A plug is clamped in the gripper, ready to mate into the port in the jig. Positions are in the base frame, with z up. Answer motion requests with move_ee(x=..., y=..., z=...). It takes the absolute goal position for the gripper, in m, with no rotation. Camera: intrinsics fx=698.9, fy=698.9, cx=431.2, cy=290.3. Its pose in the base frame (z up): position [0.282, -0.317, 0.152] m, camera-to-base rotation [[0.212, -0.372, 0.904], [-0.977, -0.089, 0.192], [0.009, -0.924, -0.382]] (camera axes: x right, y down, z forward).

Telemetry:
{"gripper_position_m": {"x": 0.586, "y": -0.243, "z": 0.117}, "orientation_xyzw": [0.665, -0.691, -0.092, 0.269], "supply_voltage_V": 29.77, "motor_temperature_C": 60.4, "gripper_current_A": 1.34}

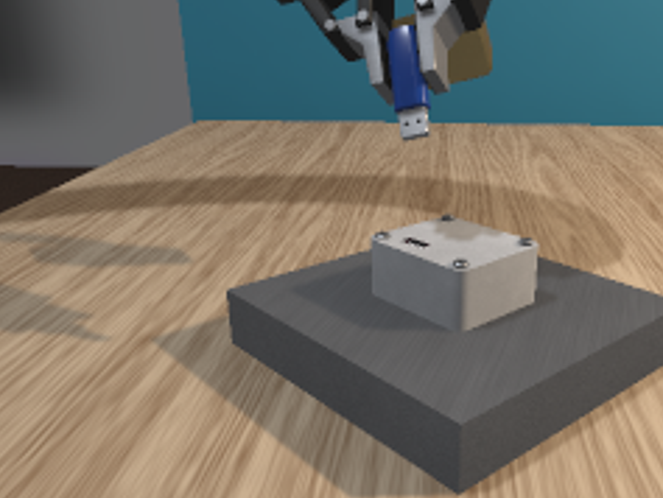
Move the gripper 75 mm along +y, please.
move_ee(x=0.586, y=-0.168, z=0.117)
